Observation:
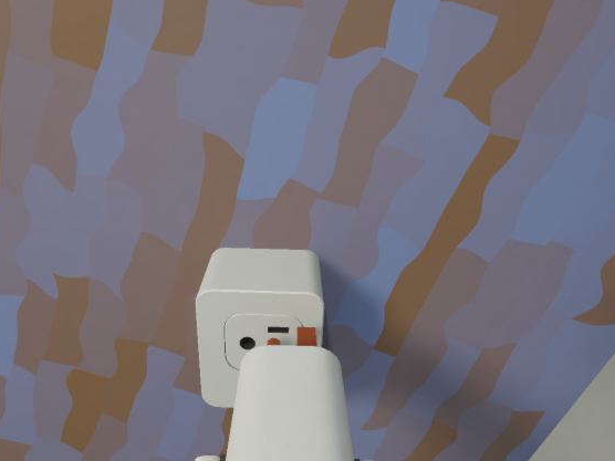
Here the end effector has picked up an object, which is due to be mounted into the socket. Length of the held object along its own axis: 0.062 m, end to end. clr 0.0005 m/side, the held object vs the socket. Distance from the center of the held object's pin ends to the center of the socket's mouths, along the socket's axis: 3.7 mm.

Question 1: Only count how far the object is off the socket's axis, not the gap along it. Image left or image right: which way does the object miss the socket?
Image right

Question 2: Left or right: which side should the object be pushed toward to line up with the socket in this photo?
left

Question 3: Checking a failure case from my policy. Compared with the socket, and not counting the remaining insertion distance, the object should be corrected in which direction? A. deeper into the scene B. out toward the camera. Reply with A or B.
A

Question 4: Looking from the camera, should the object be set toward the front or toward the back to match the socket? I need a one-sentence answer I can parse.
It should be set toward the back.
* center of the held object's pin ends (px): (290, 342)
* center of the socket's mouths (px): (263, 343)
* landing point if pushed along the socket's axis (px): (290, 335)
